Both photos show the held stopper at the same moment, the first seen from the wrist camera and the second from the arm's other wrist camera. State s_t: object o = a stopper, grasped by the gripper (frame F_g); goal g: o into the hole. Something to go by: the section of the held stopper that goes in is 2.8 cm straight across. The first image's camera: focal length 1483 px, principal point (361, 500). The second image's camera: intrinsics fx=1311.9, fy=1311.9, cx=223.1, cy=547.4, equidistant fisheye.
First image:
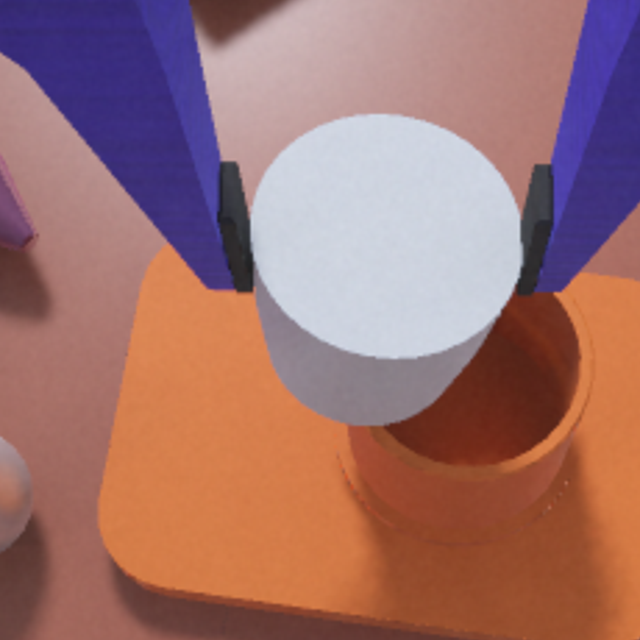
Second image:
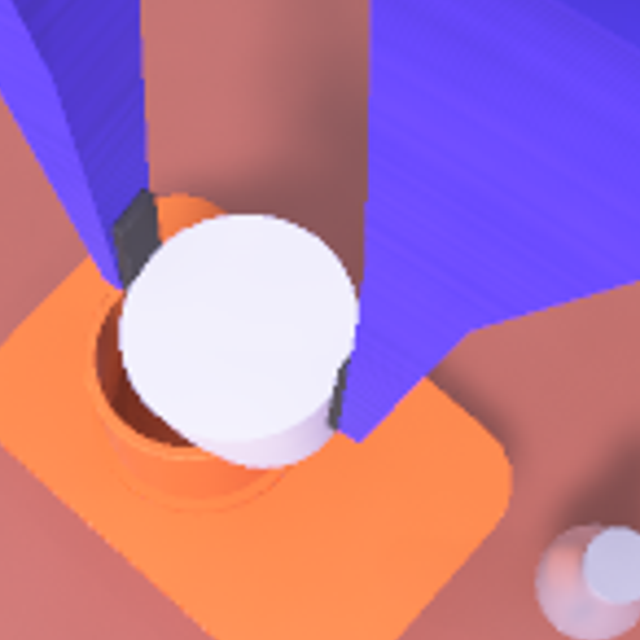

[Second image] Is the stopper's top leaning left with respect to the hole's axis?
yes
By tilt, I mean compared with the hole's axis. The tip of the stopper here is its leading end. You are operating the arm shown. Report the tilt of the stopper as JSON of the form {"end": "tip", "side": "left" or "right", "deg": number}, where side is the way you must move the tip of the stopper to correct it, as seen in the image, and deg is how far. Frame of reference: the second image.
{"end": "tip", "side": "left", "deg": 8}
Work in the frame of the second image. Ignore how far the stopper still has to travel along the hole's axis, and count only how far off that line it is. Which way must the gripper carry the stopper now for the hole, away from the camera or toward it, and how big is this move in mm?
Away from the camera, 8.6 mm.
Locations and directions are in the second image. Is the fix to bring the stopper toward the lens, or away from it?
Away from the lens, 8.6 mm.
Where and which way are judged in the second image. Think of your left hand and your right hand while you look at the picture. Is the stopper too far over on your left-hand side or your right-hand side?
It's too far over on the right-hand side.
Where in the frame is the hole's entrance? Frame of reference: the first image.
(469, 359)
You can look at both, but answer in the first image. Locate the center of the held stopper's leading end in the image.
(363, 335)
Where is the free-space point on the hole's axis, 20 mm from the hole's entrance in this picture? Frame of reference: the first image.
(479, 300)
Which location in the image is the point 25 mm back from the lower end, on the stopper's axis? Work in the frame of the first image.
(387, 235)
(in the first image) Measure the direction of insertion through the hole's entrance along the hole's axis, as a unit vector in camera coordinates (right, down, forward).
[0.01, 0.25, 0.97]
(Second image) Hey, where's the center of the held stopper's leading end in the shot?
(266, 384)
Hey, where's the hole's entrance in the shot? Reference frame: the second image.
(190, 354)
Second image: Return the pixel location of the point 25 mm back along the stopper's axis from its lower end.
(238, 326)
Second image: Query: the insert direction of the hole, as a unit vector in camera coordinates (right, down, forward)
[0.03, 0.18, 0.98]
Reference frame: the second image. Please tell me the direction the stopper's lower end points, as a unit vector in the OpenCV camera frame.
[0.17, 0.17, 0.97]
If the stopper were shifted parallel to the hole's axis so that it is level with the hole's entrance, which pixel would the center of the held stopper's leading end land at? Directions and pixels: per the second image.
(266, 402)
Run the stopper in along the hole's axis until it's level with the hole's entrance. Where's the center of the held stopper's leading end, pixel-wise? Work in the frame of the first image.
(364, 359)
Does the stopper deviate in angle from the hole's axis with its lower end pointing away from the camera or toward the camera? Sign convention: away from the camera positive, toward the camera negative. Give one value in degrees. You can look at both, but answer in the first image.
-5
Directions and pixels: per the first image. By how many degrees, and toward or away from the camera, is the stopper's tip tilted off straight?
5 degrees, toward the camera.
